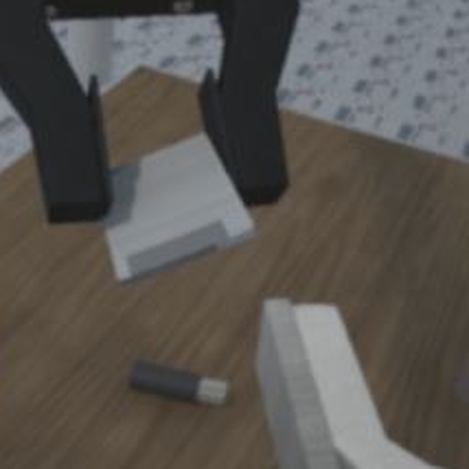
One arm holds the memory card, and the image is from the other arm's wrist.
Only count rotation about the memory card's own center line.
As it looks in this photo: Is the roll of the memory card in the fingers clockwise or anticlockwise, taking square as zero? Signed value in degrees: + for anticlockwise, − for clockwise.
+21
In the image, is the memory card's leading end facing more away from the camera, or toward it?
Toward
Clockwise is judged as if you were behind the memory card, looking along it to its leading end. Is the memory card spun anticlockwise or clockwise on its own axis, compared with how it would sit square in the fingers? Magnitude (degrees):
Clockwise, 21 deg
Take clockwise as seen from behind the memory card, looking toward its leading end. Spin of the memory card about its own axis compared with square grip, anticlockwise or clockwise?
Clockwise
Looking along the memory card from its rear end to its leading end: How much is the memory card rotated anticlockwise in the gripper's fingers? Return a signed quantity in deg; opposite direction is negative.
-21
